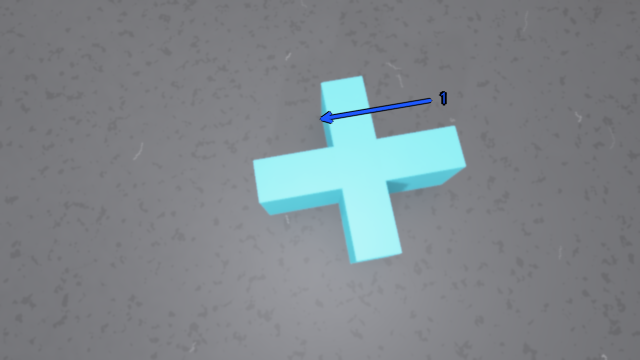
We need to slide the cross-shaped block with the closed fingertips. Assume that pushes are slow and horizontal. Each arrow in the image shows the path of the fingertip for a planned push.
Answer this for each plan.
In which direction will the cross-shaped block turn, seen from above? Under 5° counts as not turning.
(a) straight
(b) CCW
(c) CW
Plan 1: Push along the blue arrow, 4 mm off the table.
b
